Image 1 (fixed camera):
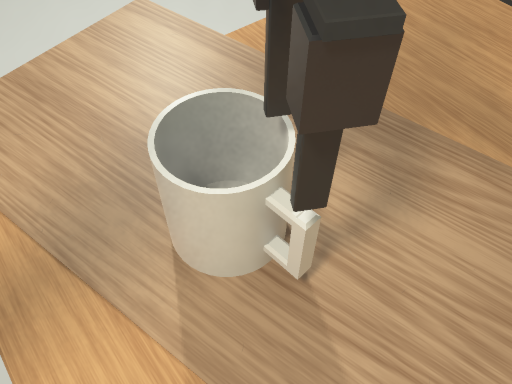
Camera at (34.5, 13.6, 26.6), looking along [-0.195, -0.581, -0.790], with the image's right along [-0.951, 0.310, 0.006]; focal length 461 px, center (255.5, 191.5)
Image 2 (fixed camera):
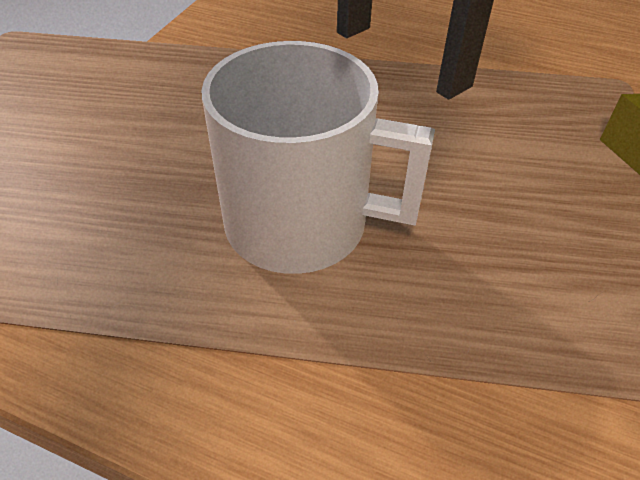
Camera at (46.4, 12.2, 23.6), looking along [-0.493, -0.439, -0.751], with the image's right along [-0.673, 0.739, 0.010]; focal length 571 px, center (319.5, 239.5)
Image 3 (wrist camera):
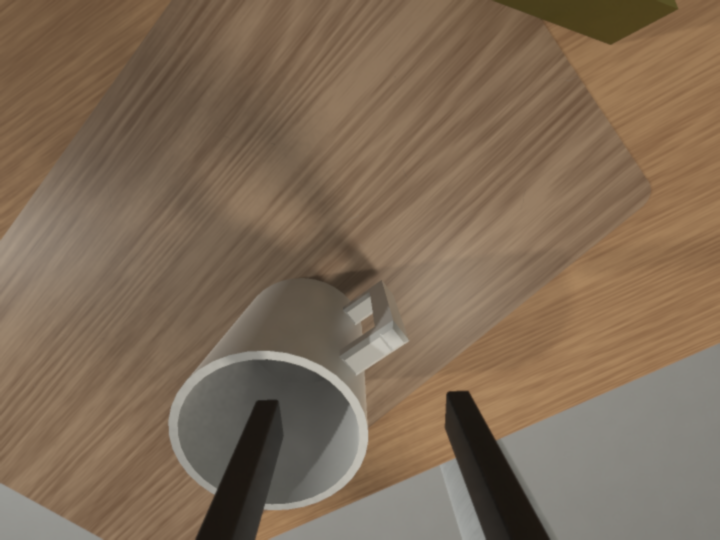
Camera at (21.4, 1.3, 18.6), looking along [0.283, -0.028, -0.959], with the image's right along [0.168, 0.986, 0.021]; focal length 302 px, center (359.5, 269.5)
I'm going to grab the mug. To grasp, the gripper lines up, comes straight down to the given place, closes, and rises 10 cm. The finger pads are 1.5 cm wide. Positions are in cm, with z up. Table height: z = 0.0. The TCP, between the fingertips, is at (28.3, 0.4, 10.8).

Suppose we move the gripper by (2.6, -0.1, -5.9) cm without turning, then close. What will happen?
It's held firmly, and lifts cleanly.

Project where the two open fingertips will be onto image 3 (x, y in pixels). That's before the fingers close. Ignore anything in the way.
(317, 372) and (414, 367)

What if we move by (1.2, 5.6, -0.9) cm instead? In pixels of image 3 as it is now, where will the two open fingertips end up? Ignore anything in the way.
(454, 401) and (600, 394)

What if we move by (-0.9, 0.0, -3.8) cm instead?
(297, 333) and (416, 327)

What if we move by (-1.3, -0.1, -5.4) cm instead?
(299, 309) and (407, 304)

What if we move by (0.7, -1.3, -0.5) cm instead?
(252, 429) and (402, 422)
